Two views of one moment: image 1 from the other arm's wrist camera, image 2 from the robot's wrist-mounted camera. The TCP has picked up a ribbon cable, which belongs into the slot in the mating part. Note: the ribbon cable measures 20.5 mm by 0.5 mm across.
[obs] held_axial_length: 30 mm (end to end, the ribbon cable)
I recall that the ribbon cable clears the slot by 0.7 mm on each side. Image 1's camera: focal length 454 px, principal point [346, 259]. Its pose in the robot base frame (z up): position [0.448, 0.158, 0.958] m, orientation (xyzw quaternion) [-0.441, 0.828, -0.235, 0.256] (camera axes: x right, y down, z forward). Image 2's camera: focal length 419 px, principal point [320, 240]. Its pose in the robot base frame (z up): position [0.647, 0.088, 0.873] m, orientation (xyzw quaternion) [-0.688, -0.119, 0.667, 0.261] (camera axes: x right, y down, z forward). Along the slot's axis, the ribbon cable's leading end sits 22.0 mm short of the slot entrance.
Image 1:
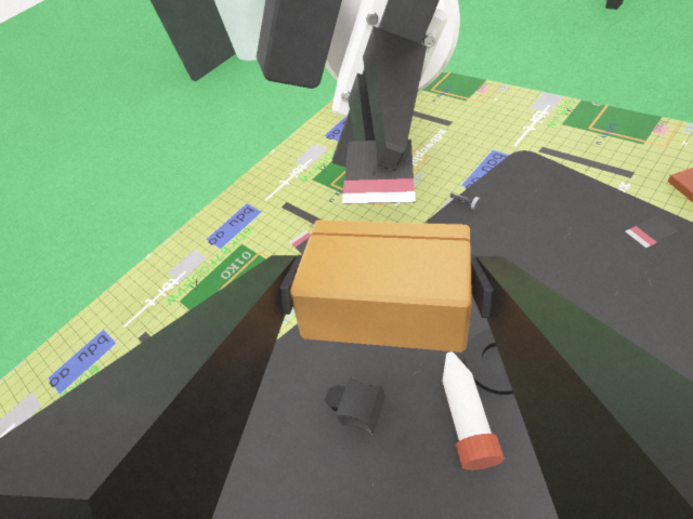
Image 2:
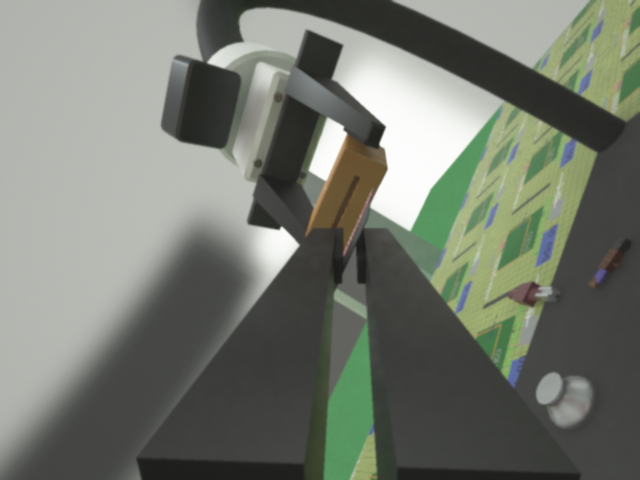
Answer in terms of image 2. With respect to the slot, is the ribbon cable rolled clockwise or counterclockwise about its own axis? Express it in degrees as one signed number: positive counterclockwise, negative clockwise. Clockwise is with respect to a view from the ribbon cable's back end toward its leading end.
2
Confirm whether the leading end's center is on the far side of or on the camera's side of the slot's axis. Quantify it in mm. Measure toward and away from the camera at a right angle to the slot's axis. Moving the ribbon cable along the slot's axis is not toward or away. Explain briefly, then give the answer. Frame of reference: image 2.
Image 2: leading end at [358, 221], slot at [344, 205]
Image 1: leading end at [378, 202], slot at [390, 247]
Let g be the gap along the axis, d the offset away from image 2's camera, and s the offset to the right in image 2
s ≈ 4.7 mm
In image 2 it looks 3.8 mm out along the axis: 0.38 g + 0.92 d - 0.04 s = 3.8
In image 1 it looks 11.8 mm out along the axis: 0.66 g - 0.13 d - 0.74 s = 11.8
Solving: g = 22.2 mm, d = -4.8 mm
Answer: Camera's side, 4.8 mm
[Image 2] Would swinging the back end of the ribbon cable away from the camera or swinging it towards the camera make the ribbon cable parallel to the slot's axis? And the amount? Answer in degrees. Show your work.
If it were straight, the ribbon cable would be seen about 24° from end-on
It's seen about 17° from end-on
Its back end leans 24 - 17 = 7° towards the camera, so its leading end points away from the camera
Answer: Away, 7°
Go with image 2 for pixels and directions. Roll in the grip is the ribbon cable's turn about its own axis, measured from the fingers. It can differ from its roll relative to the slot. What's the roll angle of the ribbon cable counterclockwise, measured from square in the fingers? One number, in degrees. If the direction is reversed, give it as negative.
-23
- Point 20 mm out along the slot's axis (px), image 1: [398, 199]
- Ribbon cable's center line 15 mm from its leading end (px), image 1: [379, 169]
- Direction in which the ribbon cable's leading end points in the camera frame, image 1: [-0.06, 0.75, -0.66]
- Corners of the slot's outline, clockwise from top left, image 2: [355, 175], [360, 178], [334, 233], [329, 231]
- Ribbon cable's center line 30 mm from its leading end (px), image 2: [348, 259]
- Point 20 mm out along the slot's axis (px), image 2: [341, 231]
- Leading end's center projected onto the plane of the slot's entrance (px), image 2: [359, 193]
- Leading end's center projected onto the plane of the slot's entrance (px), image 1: [366, 254]
